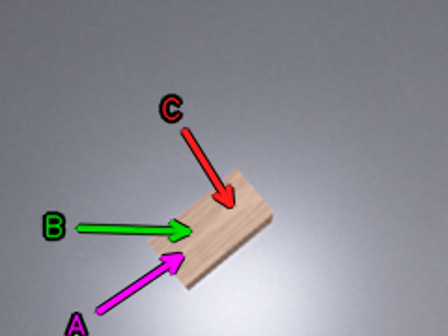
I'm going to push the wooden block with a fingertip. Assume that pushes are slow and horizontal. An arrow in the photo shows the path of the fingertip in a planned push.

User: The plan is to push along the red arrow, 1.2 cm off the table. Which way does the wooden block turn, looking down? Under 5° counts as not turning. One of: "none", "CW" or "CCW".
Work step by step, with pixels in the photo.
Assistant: The push goes from (184, 131) to (230, 204).
In the photo, it goes mostly down.
The center of mass is at (211, 231).
The push's line passes right of the center of mass.
Pushing down, right of the center of mass, turns it clockwise.
Answer: CW
